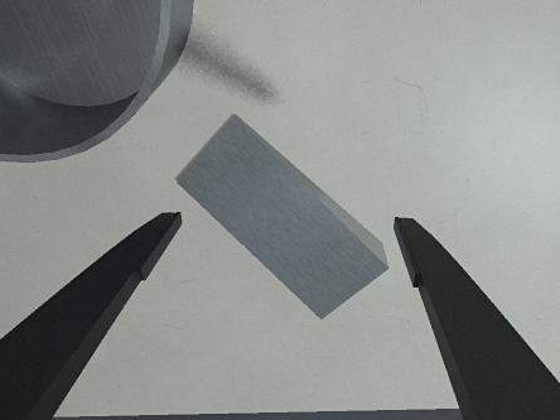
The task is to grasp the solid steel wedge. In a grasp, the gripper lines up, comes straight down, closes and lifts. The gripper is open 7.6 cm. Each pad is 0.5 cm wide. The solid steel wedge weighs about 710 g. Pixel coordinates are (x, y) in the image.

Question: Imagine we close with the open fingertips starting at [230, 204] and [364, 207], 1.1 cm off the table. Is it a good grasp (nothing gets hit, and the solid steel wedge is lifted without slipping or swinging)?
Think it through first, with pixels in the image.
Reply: Way in: clear.
The fingers overlap it by 0.6 cm from their tips.
They meet a corner or a slope.
That's too steep for friction to hold.
Answer: No.
